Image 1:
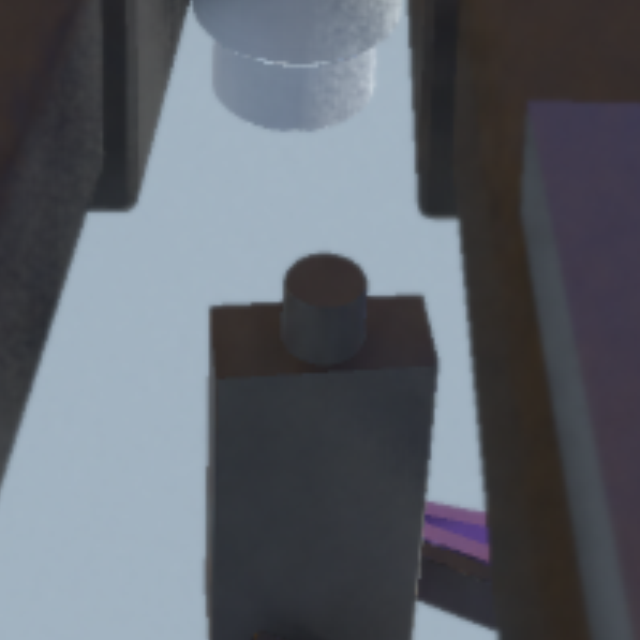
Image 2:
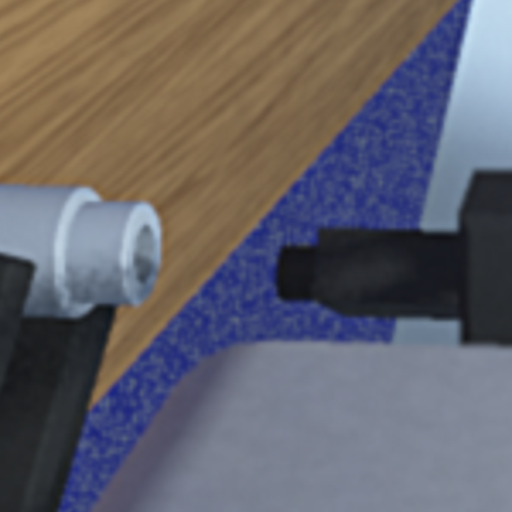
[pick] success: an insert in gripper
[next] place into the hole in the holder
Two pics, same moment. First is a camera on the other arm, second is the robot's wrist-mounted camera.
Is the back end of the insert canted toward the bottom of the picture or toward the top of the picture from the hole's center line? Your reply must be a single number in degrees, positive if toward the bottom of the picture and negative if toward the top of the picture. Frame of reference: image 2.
0
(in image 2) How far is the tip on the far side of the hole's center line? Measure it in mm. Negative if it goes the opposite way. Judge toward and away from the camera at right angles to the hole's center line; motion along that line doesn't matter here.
-3
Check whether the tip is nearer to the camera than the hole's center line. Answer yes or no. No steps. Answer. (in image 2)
Yes
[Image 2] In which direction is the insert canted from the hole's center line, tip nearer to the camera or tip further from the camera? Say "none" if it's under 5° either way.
none
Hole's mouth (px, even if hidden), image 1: [293, 86]
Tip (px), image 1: [325, 279]
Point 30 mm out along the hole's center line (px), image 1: [278, 397]
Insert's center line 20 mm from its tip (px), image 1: [315, 472]
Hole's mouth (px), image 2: [144, 253]
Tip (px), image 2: [282, 272]
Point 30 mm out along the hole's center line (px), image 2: [412, 261]
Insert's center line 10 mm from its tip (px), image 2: [373, 275]
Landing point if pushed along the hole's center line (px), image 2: [133, 267]
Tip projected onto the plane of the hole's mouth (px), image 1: [336, 101]
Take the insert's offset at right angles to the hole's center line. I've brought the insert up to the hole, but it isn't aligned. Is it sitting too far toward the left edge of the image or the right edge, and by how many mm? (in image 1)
The right edge, 3 mm
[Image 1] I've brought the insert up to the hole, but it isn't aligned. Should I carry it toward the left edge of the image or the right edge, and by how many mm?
The left edge, 3 mm
